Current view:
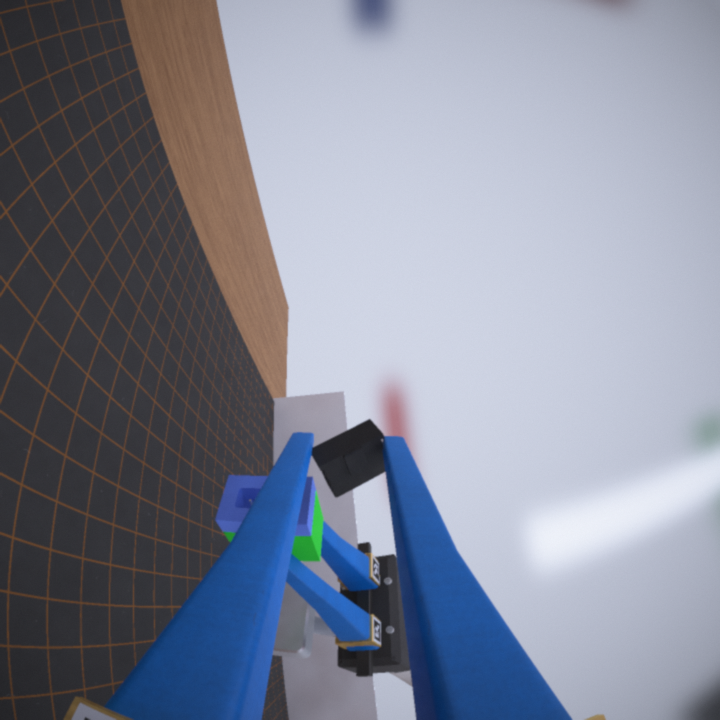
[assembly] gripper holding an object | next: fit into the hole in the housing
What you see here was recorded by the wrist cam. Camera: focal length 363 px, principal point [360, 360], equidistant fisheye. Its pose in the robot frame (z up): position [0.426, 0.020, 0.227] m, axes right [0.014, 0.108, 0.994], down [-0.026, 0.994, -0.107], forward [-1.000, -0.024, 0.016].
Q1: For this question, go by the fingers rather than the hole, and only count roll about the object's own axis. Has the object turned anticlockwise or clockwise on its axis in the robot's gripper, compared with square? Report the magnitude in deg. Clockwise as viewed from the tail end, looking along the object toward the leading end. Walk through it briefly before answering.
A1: Across its leading end, its midline runs from [331, 490] to [383, 462]
Square in the fingers, that would run from [328, 480] to [387, 472]
So it's rolled about 27° anticlockwise
Answer: anticlockwise, 27°
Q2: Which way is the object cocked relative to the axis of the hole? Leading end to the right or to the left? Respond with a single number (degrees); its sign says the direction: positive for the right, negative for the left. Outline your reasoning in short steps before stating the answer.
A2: Leading end at [357, 476]
10 mm back along its center line: [351, 458]
If it were straight, that would be at [355, 457]
The difference has a component of 4.2 px to the left
At about 3.02 px/mm, that's 4.2 / 3.02 = 1.4 mm
Its tail end leans asin(1.4 / 10) = 8° that way, so its leading end points to the right
Answer: 8
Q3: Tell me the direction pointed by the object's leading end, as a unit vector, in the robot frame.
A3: [-0.55, 0.82, 0.13]
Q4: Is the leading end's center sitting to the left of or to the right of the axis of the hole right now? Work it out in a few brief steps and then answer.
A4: Leading end at [357, 476], hole at [264, 498]
Gap along the axis ≈ 6.2 mm
Pushed straight in, it lands at [358, 487]
Its miss has a component of 94.6 px to the right
Scale that way ≈ 2.77 px/mm
Offset = 94.6 / 2.77 = 34.2 mm
Answer: right
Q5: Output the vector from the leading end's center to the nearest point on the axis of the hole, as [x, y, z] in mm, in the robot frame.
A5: [2.5, 0.9, -34.5]
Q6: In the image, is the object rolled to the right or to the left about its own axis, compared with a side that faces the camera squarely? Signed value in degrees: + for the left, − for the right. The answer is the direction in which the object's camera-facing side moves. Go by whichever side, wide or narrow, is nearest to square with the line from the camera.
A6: -12
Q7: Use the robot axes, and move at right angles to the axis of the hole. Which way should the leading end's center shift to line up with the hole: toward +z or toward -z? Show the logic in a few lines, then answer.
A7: Move to the right ≈ -34.1 mm, along [-0.20, -0.12, 0.97]
Move further from the camera ≈ 5.4 mm, along [-0.80, -0.56, -0.23]
z: -34.1 × 0.97 + 5.4 × -0.23 = -34.3 mm
Answer: -z
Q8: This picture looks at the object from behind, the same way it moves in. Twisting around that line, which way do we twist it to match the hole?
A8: Clockwise.
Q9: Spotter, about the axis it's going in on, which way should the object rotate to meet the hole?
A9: Clockwise
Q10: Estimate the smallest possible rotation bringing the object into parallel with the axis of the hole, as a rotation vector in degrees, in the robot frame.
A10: [-7, -5, 1]
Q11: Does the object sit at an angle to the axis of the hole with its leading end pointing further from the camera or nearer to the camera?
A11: nearer
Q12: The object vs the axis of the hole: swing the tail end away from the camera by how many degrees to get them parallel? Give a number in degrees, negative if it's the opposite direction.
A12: -3
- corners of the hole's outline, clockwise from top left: [239, 487], [295, 489], [291, 509], [234, 507]
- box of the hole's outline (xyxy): [234, 487, 295, 509]
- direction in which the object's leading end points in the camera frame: [0.21, 0.82, 0.54]
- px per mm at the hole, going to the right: 2.7
